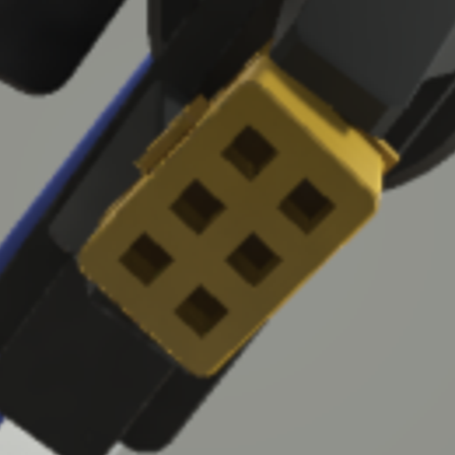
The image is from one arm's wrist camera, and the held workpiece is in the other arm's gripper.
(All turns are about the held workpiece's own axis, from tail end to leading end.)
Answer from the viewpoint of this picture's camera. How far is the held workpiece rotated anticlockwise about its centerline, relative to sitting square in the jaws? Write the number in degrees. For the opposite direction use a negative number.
-6.9

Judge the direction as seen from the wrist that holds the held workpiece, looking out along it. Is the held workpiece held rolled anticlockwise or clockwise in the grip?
anticlockwise
